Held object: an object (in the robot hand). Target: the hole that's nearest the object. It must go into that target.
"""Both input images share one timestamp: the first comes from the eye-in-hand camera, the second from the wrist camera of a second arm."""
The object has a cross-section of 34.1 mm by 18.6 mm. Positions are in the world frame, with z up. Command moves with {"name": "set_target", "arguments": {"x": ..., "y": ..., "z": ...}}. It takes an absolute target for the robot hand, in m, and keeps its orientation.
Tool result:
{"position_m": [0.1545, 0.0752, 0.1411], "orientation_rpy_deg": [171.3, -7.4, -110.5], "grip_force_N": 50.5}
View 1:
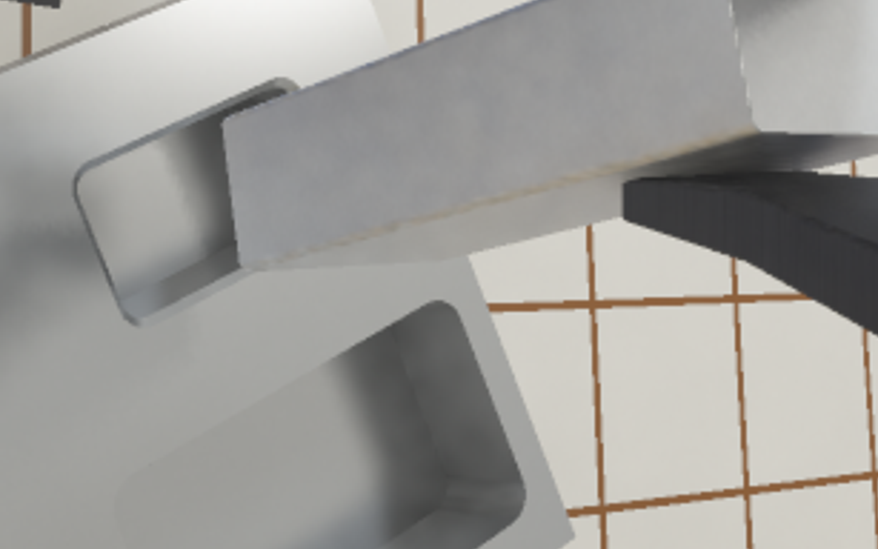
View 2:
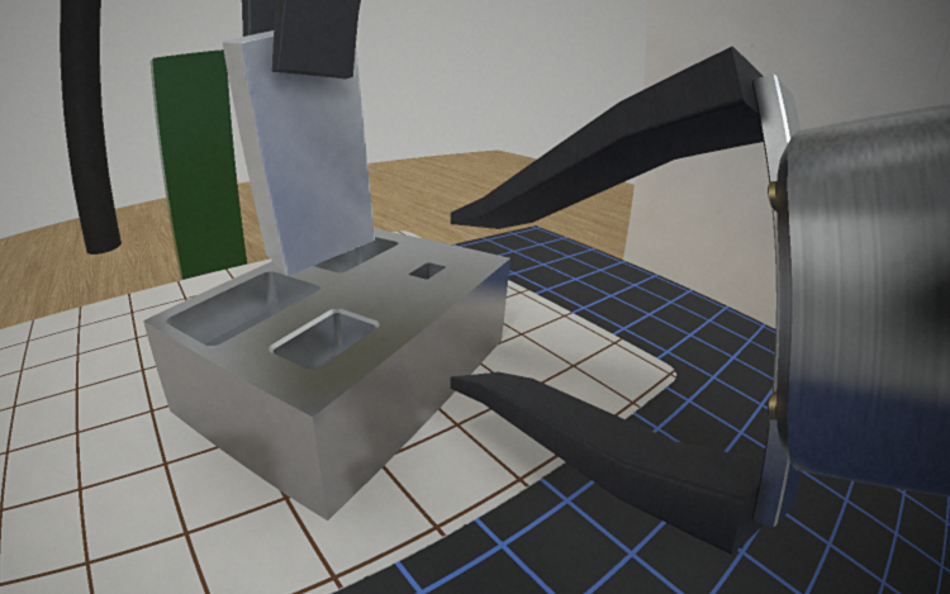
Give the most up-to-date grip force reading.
50.5 N
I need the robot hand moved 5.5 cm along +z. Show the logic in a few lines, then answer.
Now at [0.1545, 0.0752, 0.1411]
Move by [0.0000, 0.0000, 0.0550]
x: 0.1545 + 0.0000 = 0.1545
y: 0.0752 + 0.0000 = 0.0752
z: 0.1411 + 0.0550 = 0.1961
So: {"name": "set_target", "arguments": {"x": 0.1545, "y": 0.0752, "z": 0.1961}}
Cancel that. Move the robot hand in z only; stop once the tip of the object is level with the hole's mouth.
{"name": "set_target", "arguments": {"x": 0.1545, "y": 0.0752, "z": 0.1065}}
